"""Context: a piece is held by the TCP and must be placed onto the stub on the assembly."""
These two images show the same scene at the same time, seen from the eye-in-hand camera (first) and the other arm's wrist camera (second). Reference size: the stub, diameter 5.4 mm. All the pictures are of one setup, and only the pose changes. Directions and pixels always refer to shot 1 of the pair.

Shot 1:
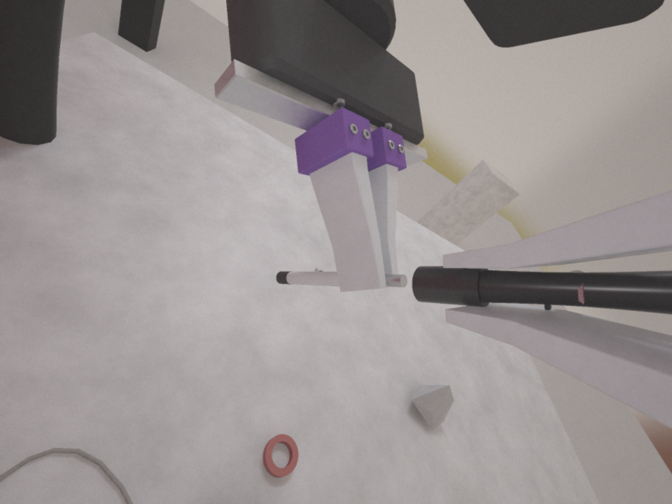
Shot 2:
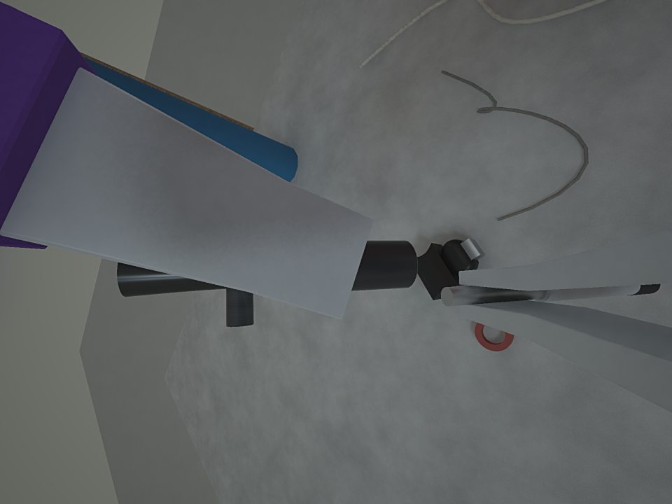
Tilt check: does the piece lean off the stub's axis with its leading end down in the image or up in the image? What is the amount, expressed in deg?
0°
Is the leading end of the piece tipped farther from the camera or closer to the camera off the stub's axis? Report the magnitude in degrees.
0°
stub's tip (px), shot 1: (403, 280)

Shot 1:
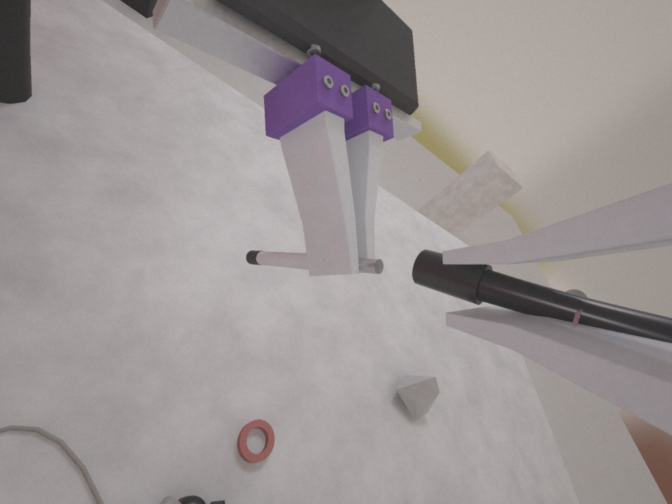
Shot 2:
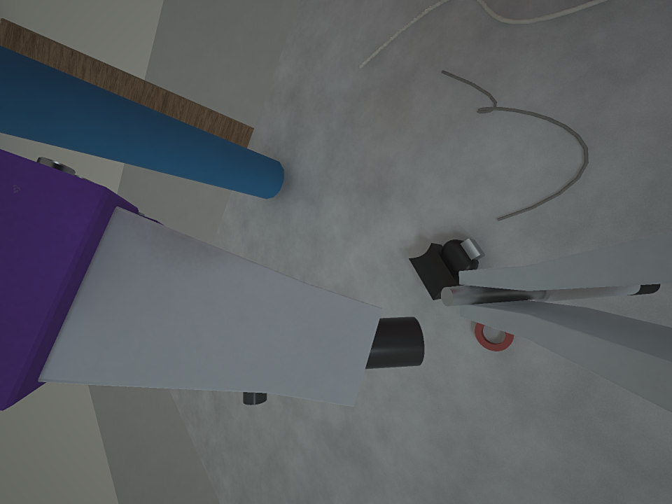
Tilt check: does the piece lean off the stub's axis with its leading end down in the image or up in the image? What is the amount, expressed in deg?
12° up
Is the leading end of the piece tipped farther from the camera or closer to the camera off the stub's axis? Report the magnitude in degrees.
1° closer
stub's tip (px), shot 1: (379, 266)
